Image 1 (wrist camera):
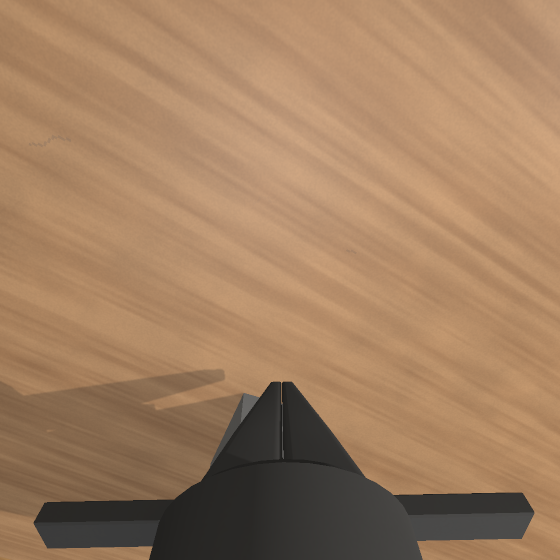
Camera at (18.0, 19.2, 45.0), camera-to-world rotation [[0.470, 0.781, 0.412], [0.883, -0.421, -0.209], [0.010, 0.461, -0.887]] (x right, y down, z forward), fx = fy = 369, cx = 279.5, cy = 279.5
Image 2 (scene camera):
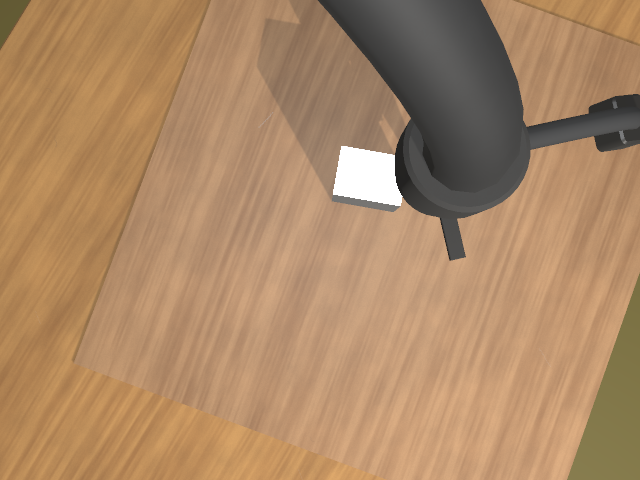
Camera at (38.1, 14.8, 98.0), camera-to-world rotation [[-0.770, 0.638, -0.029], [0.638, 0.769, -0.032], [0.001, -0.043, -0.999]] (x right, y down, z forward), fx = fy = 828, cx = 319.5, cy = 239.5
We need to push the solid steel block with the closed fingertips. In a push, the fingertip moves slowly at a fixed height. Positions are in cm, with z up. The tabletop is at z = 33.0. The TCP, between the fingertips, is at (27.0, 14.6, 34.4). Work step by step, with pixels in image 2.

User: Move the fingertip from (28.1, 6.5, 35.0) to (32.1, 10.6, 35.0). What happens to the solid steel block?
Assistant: Center of mass: (368, 180)
Path: (350, 109) to (344, 182)
Looking along the push, its line passes 1.8 cm right of the center of mass.
Pushing on the right turns it counterclockwise.
Answer: It slides, and turns counterclockwise by about 65° (seen from above).
